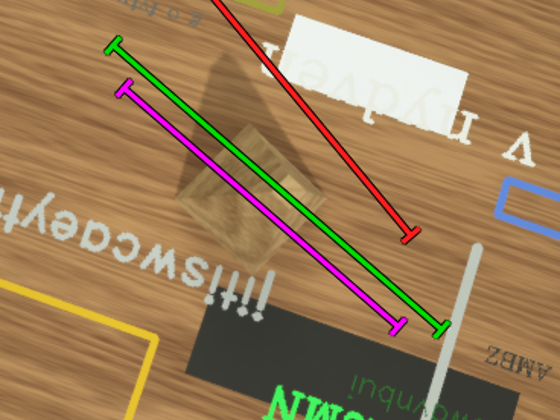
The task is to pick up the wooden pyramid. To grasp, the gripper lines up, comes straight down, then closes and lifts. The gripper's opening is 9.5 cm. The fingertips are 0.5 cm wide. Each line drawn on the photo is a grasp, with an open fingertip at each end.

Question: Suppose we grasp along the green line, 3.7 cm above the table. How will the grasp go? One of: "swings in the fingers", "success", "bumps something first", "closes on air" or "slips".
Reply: success
